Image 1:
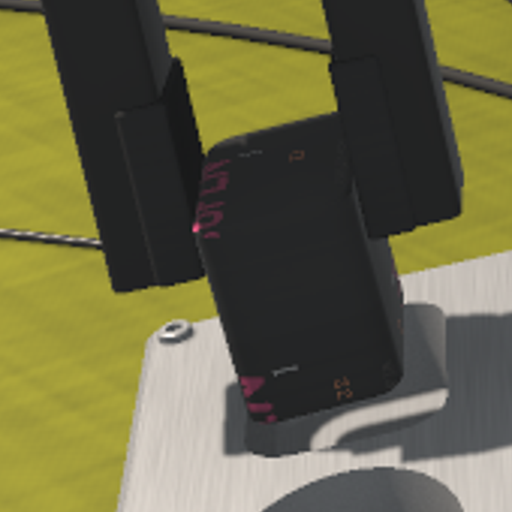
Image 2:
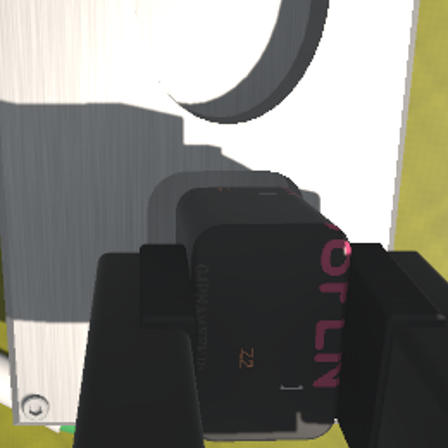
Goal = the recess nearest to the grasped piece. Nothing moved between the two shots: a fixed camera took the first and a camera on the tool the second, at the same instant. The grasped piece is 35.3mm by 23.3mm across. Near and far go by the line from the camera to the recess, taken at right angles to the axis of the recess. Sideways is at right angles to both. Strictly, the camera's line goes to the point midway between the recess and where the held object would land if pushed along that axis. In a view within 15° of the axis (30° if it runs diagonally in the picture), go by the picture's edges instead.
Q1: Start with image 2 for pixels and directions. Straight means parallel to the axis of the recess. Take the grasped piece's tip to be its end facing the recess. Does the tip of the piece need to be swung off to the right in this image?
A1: Yes.
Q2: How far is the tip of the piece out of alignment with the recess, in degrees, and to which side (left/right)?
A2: 2 degrees, left
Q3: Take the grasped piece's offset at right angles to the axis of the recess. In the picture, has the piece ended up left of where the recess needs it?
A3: No
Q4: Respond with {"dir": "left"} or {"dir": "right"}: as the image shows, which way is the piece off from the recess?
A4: {"dir": "right"}
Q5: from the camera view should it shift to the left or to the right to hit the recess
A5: to the left
